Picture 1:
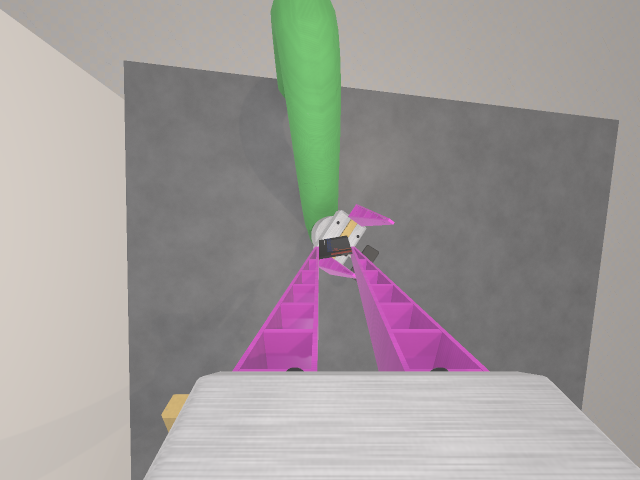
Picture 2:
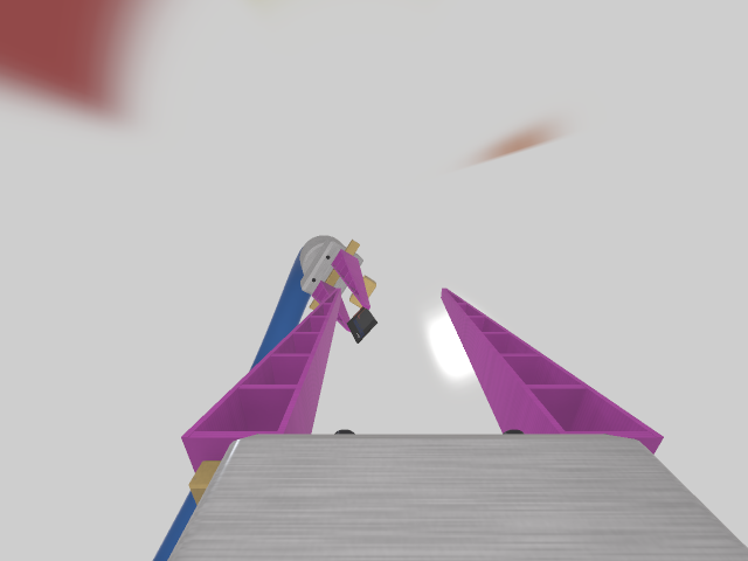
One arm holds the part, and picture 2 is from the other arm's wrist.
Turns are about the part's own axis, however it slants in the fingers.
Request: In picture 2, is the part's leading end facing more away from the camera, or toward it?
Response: toward

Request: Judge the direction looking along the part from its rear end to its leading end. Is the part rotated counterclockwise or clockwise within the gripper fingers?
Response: counterclockwise
